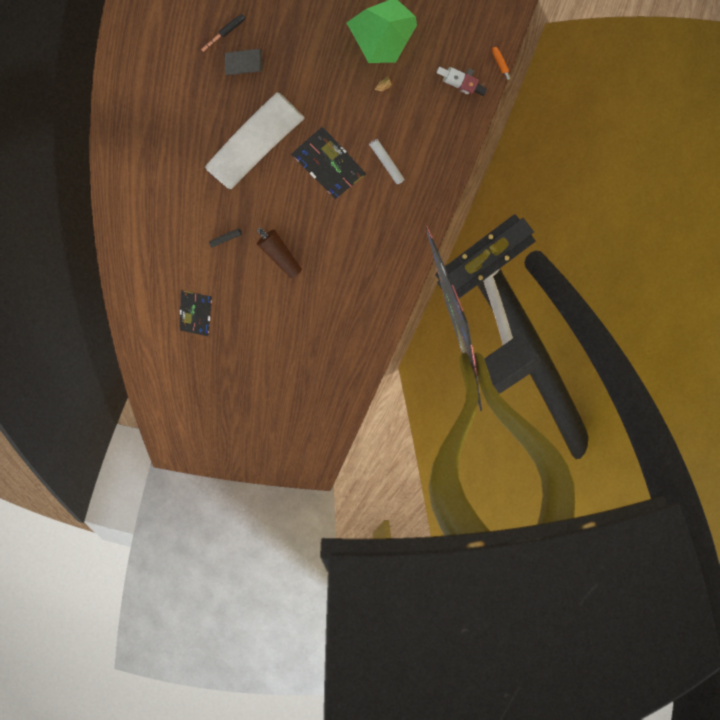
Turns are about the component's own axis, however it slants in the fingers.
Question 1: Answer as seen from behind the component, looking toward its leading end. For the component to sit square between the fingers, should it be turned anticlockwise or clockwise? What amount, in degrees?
clockwise, 19.2 degrees
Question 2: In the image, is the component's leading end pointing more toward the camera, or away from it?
away
